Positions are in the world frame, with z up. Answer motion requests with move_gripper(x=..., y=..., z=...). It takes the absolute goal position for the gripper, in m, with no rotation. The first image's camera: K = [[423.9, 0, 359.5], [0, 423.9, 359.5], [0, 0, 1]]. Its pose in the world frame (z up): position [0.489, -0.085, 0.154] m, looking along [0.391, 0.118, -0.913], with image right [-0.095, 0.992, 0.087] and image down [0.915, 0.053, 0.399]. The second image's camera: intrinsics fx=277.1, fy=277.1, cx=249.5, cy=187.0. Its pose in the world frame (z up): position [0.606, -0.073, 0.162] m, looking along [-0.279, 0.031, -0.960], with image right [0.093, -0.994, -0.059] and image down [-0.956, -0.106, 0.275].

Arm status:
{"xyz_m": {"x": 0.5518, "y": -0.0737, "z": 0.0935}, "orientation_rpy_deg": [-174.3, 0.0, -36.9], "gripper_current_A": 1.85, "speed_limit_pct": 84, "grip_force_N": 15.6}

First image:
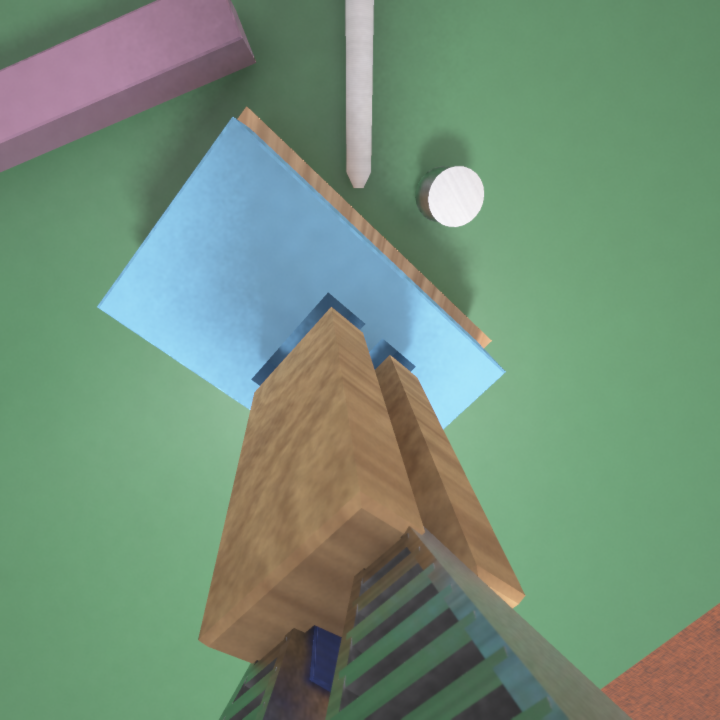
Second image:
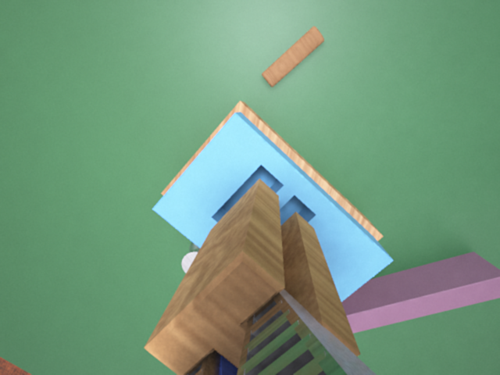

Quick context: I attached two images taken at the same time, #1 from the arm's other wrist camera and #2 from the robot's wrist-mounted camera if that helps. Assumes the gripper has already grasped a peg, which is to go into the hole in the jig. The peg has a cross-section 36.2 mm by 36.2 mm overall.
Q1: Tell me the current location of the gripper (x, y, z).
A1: {"x": 0.5518, "y": -0.0737, "z": 0.0935}
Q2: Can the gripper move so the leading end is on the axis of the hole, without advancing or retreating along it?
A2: move_gripper(x=0.5537, y=-0.0740, z=0.0935)
